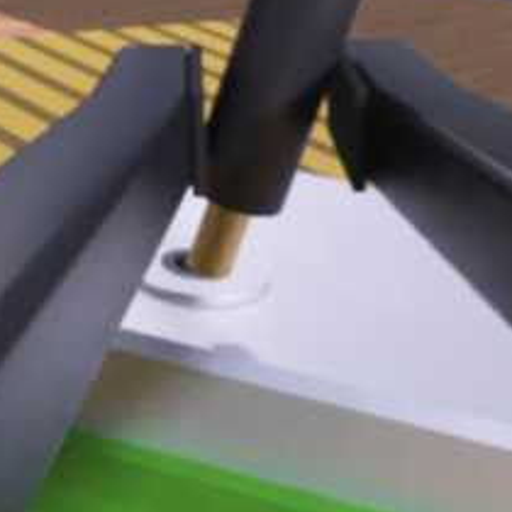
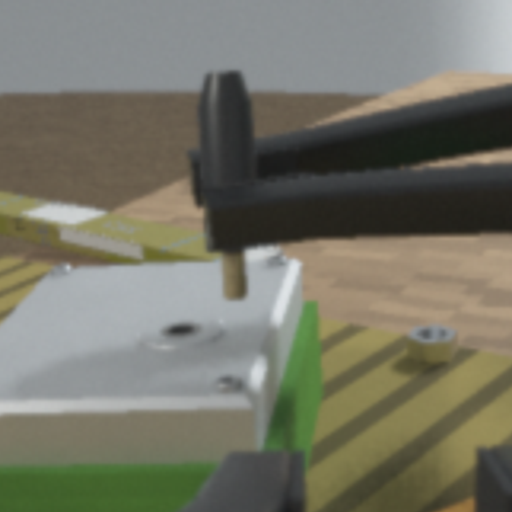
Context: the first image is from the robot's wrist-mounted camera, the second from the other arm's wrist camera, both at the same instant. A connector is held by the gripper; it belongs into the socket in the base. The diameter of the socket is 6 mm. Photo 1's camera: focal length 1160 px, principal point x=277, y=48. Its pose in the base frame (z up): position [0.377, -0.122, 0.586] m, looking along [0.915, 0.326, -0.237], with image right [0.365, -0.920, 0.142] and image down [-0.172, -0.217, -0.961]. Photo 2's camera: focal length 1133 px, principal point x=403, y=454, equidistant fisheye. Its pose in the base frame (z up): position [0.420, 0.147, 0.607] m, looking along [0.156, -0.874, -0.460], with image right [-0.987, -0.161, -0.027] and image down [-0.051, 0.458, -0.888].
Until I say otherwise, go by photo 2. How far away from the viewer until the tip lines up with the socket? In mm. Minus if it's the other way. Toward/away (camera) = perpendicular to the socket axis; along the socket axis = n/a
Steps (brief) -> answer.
Photo 2: tip at x=236, y=299, socket at x=181, y=329
Photo 1: tip at x=206, y=272, socket at x=196, y=263
Let g be the gap along the axis, d the offset away from photo 2's camera, and s the offset to the right in photo 2
s ≈ 12.6 mm
In photo 2 it looks 5.0 mm out along the axis: 0.94 g + 0.35 d - 0.01 s = 5.0
In photo 1 it looks 1.4 mm across the axis (right is positive): 1.0 d - 0.03 s = 1.4
Solving: g = 4.8 mm, d = 1.8 mm
Answer: -1.8
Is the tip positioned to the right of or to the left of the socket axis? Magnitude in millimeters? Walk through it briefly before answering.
Tip at x=236, y=299, socket at x=181, y=329
Gap along the axis ≈ 4.8 mm
Pushed straight in, it lands at x=237, y=320
Its miss has a component of 57.5 px to the right
Scale that way ≈ 4.58 px/mm
Offset = 57.5 / 4.58 = 12.6 mm
Answer: 12.6 mm right
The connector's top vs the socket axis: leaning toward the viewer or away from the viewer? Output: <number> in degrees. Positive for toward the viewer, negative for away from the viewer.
-11
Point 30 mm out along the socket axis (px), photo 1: x=226, y=43
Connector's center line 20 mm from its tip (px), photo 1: x=260, y=122
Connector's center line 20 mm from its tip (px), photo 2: x=230, y=207
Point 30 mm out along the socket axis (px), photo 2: x=167, y=194
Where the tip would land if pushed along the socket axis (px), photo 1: x=201, y=309
